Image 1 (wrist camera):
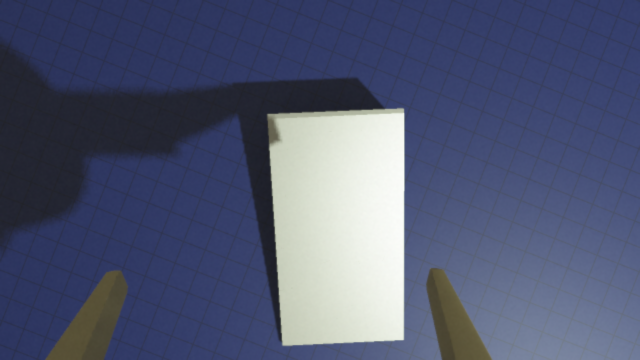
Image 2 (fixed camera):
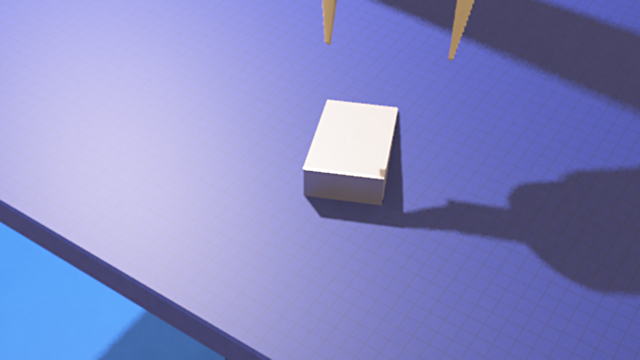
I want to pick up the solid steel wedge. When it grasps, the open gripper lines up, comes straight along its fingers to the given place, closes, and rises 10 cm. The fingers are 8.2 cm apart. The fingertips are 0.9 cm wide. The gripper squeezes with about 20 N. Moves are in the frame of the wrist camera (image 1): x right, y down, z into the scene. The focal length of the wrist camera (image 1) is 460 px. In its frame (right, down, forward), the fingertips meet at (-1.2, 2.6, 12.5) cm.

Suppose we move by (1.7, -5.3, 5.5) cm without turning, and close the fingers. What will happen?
The fingers miss it, and close on air.

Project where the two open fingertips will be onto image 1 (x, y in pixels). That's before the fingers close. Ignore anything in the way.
(228, 112) and (438, 112)

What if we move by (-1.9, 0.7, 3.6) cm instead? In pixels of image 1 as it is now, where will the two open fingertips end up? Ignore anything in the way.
(113, 276) and (349, 274)

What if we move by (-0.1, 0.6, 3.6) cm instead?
(164, 274) and (399, 272)

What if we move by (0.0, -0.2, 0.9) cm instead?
(138, 265) and (420, 263)
